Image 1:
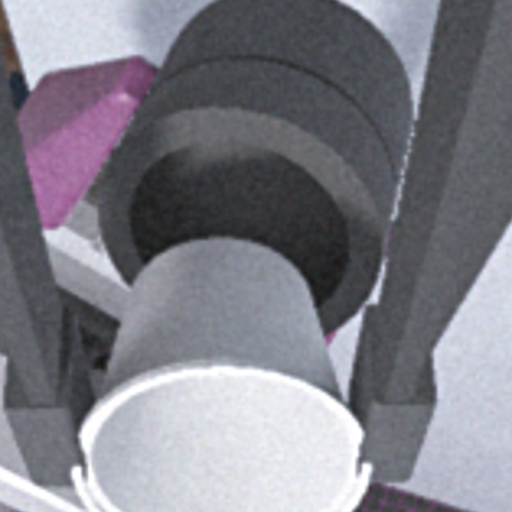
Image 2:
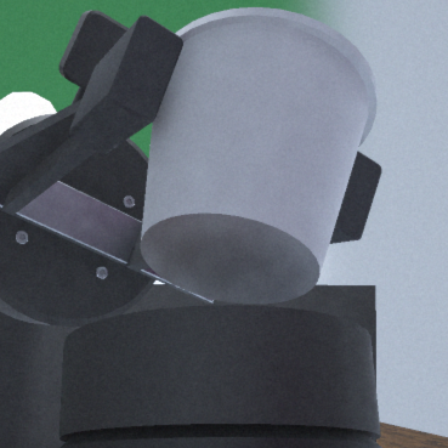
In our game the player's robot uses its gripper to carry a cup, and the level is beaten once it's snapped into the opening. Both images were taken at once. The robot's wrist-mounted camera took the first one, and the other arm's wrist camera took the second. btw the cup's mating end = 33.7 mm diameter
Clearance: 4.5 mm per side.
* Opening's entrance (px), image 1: (237, 240)
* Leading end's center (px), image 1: (219, 311)
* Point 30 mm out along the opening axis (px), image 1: (199, 344)
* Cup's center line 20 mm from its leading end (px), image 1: (220, 388)
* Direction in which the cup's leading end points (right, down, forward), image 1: [-0.02, -0.76, 0.65]
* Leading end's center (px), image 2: (227, 264)
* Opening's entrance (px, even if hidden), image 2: (214, 348)
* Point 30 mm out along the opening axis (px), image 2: (210, 202)
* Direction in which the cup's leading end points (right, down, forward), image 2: [-0.21, 0.89, -0.40]
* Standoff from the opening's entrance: 15.2 mm
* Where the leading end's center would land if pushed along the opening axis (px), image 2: (230, 343)
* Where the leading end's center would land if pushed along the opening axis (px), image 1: (237, 261)
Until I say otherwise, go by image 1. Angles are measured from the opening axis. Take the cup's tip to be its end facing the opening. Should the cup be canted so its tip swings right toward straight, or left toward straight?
Right
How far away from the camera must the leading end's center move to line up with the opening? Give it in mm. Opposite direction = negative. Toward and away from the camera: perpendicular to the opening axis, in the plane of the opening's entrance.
-4.9
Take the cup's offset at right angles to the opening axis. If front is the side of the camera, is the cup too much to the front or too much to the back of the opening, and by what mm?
Too much to the back, 4.9 mm.
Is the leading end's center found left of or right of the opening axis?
Right
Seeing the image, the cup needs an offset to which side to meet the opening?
The left
